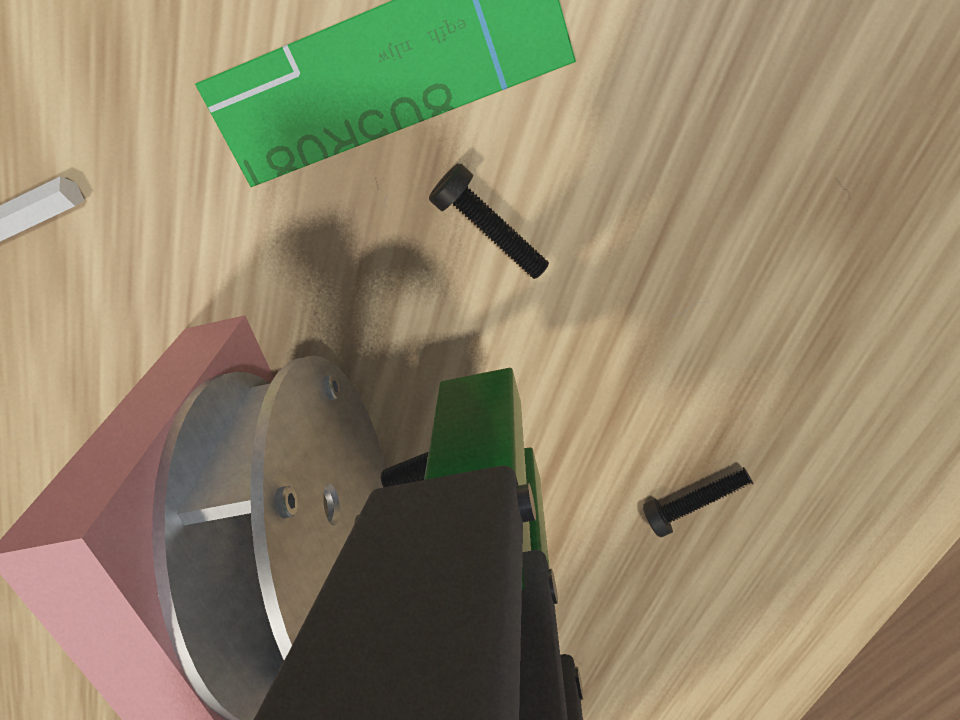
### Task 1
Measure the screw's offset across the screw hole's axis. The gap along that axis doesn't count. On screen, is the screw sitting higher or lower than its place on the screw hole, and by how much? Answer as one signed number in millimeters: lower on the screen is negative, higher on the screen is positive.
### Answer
+3 mm
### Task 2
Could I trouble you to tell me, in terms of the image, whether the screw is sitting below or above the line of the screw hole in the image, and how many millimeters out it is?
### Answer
Above, 3 mm
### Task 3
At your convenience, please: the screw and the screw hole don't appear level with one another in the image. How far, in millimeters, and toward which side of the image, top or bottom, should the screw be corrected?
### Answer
Toward the bottom, 3 mm
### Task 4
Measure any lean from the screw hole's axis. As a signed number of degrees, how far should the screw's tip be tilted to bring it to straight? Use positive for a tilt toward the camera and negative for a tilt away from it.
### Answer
+21°
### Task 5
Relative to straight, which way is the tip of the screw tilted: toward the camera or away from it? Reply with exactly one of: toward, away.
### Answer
away
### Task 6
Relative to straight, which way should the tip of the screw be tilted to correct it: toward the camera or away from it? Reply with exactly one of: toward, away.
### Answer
toward
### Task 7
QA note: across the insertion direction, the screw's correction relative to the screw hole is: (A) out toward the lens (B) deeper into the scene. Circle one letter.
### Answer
B
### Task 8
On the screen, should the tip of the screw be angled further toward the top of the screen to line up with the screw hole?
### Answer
Yes
